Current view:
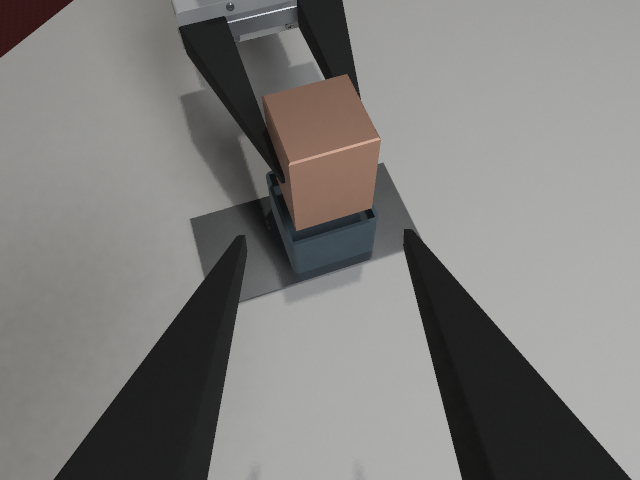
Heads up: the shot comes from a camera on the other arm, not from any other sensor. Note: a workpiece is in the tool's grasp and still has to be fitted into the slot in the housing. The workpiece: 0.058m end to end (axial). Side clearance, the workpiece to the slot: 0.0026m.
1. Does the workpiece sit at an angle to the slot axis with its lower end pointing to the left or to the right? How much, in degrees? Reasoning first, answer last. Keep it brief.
Lower end at [321, 189]
50 mm back along its center line: [319, 128]
If it were straight, that would be at [319, 128]
The difference has a component of 0.0 px to the left
At about 2.14 px/mm, that's 0.0 / 2.14 = 0.0 mm
Its top leans asin(0.0 / 50) = 0° that way
Answer: 0 deg

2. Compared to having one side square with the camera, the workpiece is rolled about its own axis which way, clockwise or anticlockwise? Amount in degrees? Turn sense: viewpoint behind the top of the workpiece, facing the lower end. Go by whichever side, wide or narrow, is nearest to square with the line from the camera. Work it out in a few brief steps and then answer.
Across its lower end, its midline runs from [286, 199] to [356, 178]
Square to the camera, that would run from [284, 190] to [358, 188]
So it's rolled about 18° anticlockwise
Answer: anticlockwise, 18 deg

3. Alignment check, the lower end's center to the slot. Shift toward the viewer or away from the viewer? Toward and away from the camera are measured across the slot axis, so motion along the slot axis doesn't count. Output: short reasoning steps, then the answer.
Lower end at [321, 189], slot at [320, 195]
Gap along the axis ≈ 9.5 mm
Pushed straight in, it lands at [321, 198]
Its miss has a component of 3.3 px toward the viewer
Scale that way ≈ 1.46 px/mm
Offset = 3.3 / 1.46 = 2.3 mm
Answer: away

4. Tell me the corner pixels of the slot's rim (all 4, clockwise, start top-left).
[268, 174], [345, 152], [375, 217], [293, 242]

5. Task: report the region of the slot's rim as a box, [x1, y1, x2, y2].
[268, 152, 375, 242]

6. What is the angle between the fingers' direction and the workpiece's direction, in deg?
90 deg

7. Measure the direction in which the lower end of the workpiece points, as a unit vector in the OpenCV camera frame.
[0.02, 0.48, 0.88]

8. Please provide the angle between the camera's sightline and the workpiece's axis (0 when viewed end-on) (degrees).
34 deg

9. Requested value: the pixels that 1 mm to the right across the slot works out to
1.7

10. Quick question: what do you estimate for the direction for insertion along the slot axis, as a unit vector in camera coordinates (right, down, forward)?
[0.02, 0.48, 0.88]
